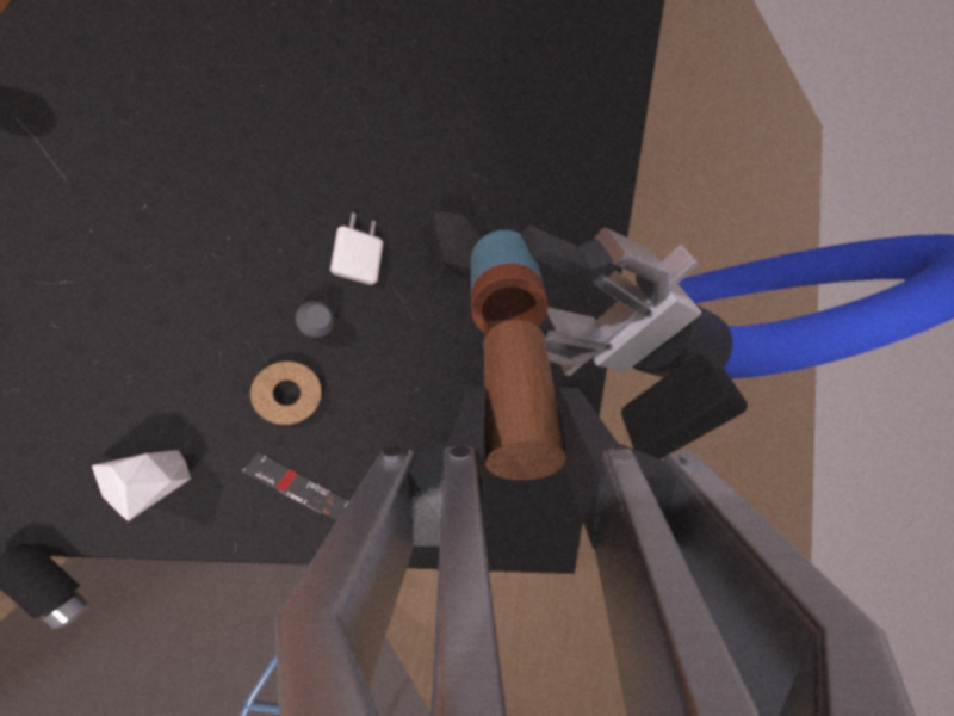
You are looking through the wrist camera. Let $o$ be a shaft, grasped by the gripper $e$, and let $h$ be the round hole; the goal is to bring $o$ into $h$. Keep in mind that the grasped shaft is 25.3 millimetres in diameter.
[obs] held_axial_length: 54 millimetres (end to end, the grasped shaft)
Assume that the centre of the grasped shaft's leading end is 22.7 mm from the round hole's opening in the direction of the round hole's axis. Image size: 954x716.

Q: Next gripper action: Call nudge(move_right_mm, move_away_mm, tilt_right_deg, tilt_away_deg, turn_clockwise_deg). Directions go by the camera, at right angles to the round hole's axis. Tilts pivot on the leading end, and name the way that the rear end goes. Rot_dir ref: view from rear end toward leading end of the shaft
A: nudge(-0.1, 0.0, 1, -2, 0)
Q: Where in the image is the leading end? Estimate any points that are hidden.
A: (514, 343)
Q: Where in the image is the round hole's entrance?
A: (509, 310)
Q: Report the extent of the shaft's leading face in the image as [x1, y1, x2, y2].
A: [483, 320, 544, 364]
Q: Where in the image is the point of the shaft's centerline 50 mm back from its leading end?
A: (524, 451)
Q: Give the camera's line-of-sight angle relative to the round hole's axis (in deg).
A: 37°
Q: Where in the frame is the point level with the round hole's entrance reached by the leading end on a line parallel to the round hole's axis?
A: (509, 310)
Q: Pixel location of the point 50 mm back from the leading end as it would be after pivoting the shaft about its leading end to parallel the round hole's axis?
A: (528, 448)
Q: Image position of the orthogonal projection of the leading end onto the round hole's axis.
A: (514, 343)
